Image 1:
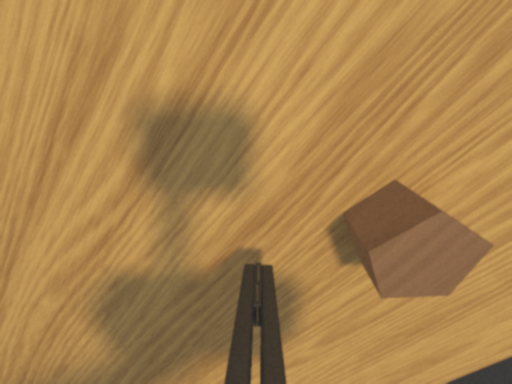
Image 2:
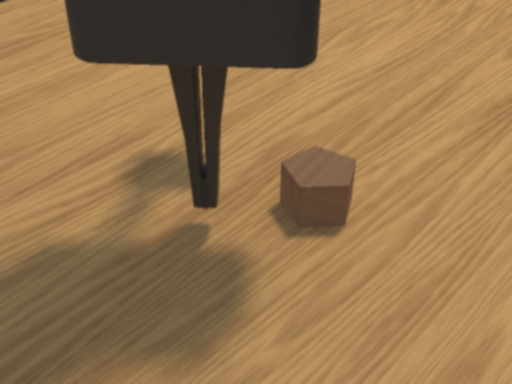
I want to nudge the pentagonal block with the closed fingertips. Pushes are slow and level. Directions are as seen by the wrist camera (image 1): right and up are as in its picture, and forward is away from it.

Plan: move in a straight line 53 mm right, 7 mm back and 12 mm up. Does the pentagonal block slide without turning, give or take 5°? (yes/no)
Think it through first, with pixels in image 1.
The push goes from (258, 272) to (374, 252).
In image 1, it goes mostly right.
The center of mass is at (403, 239). Projected to the push's height, it's at (406, 242).
The push's line passes through the center of mass.
Pushing right, through the center of mass, slides it with almost no turn.
Answer: yes
